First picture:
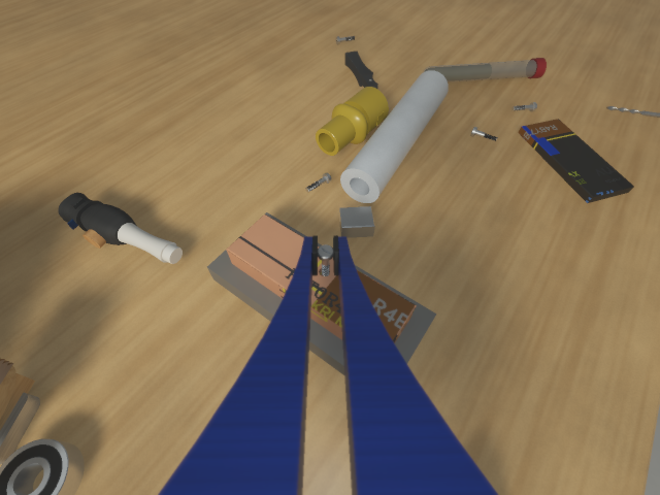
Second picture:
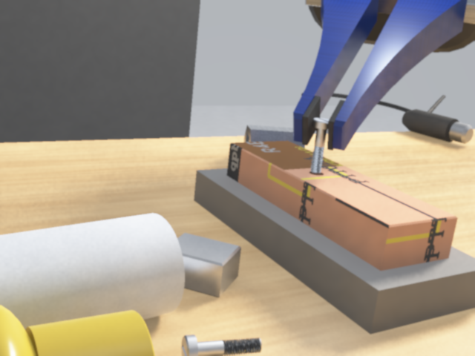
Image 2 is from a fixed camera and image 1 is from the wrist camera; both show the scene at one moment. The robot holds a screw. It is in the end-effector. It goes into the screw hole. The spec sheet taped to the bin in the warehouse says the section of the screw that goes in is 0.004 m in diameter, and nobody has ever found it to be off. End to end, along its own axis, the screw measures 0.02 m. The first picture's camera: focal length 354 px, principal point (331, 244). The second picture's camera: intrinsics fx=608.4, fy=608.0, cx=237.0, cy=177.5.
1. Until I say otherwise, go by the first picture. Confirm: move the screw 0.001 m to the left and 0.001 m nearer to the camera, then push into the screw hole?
Not yet. That move goes the wrong way. Shift the screw 0.001 m to the left and 0.001 m further from the camera. Then push it straight in.
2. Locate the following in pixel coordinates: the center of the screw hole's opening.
(324, 271)
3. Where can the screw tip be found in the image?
(325, 273)
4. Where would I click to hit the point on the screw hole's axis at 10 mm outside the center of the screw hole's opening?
(324, 260)
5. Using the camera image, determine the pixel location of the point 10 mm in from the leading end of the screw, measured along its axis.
(325, 262)
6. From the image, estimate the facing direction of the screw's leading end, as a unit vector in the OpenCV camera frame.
[-0.01, 0.58, 0.81]
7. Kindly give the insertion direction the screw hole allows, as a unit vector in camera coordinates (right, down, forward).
[-0.01, 0.58, 0.81]
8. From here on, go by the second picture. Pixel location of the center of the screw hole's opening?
(316, 173)
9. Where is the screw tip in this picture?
(315, 171)
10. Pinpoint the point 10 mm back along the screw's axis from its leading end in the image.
(319, 146)
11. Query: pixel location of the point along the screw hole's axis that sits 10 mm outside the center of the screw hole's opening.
(320, 147)
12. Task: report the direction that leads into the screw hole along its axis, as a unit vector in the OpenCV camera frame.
[-0.10, 0.95, 0.29]
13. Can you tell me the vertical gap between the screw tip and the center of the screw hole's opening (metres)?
0.000
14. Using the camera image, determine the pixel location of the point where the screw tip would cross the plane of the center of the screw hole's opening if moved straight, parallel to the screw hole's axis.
(315, 172)
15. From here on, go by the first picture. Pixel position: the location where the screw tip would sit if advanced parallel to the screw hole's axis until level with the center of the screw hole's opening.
(325, 273)
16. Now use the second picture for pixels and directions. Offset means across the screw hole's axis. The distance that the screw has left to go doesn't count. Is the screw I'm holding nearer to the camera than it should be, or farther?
It's farther than it should be.
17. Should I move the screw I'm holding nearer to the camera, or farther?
I should move it nearer.
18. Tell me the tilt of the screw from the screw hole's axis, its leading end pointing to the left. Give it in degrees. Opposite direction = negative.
0
